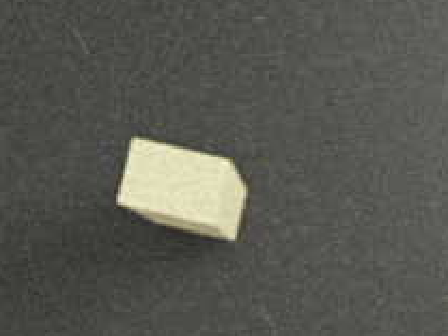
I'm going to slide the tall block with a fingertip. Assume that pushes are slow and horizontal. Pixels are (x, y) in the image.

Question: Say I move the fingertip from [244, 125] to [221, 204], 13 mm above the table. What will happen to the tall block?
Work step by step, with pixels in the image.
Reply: In the image, it goes mostly down.
The center of mass is at [189, 195]. Projected to the push's height, it's at [199, 204].
The push's line passes right of the center of mass.
Pushing down, right of the center of mass, turns it clockwise.
Answer: It slides, and turns clockwise by about 35° (seen from above).
